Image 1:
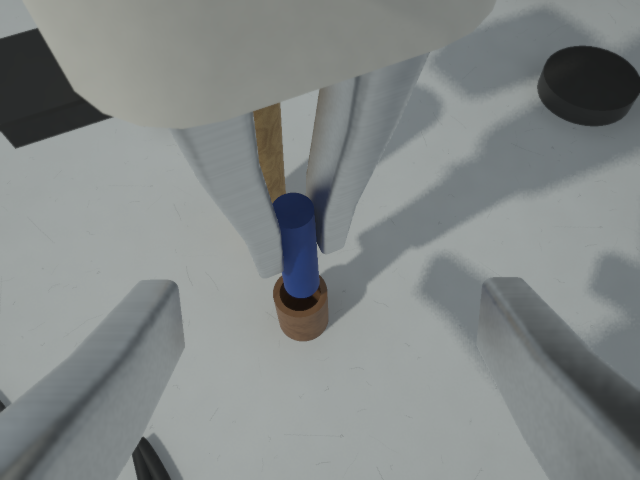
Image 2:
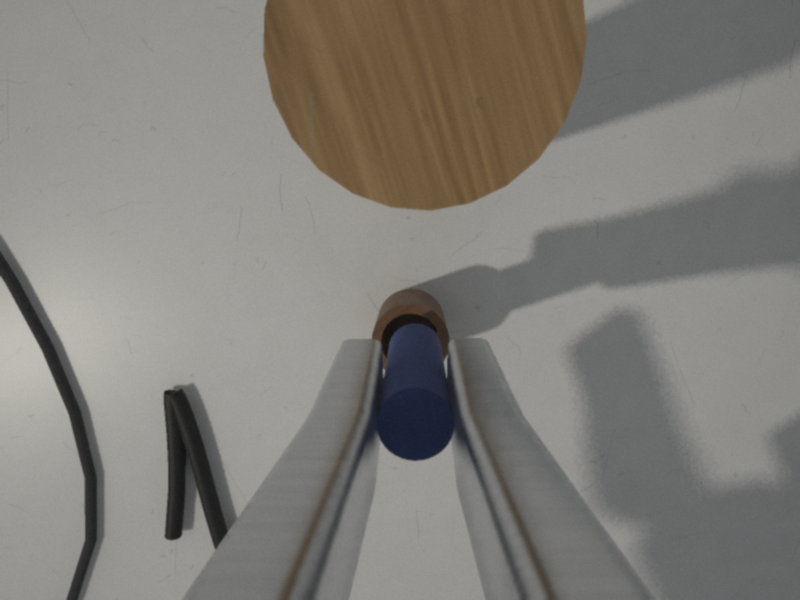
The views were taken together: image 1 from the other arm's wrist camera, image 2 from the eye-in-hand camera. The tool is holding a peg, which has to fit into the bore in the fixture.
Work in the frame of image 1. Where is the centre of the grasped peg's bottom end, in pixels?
(301,282)

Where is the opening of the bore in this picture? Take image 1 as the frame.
(300,292)

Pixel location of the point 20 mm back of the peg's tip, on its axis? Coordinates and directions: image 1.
(298,255)

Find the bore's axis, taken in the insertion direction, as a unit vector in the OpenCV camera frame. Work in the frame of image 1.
[0.03, 0.52, 0.86]

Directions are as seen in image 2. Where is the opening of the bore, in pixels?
(410,342)

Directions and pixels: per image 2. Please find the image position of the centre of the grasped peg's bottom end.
(415,348)

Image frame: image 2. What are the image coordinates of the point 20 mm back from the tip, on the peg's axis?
(415,373)

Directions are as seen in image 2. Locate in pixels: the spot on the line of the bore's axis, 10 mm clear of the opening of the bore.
(410,352)

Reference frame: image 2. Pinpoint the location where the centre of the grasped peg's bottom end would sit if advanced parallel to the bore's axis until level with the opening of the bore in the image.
(415,341)

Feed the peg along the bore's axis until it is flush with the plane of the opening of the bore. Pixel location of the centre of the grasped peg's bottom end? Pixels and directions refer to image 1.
(302,290)

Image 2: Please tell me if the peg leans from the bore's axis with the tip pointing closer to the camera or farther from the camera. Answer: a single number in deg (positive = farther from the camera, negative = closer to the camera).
0.0

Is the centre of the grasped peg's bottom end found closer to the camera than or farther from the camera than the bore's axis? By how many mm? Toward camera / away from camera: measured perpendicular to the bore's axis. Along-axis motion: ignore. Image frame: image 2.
0 mm

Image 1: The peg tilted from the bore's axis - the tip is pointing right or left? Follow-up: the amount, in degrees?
0.1° right
